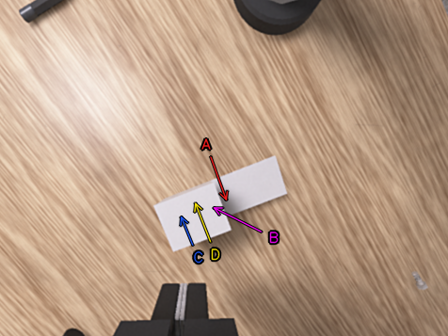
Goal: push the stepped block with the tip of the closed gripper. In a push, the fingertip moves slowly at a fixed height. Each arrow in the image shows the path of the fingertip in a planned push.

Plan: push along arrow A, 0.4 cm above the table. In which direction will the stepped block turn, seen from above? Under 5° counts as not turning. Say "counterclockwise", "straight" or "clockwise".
clockwise
